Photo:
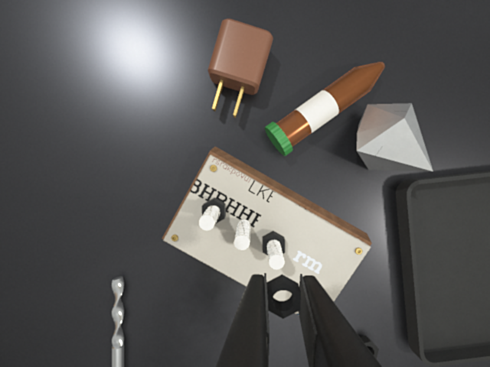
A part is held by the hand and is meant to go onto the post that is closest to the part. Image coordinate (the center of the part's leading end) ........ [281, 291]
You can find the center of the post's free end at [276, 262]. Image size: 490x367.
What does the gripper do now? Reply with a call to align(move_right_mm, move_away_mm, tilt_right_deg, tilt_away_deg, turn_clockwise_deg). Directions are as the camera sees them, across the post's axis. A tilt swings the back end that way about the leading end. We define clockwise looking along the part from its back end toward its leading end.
align(0.0, 0.1, 0, 0, 0)

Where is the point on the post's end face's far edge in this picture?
[277, 269]

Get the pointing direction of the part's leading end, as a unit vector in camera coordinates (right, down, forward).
[0.04, -0.14, 0.99]

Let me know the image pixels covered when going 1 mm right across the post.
2.0

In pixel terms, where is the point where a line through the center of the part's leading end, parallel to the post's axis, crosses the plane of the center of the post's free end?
[276, 262]

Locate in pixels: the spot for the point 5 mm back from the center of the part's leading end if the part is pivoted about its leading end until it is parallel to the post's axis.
[282, 298]

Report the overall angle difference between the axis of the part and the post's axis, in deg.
0
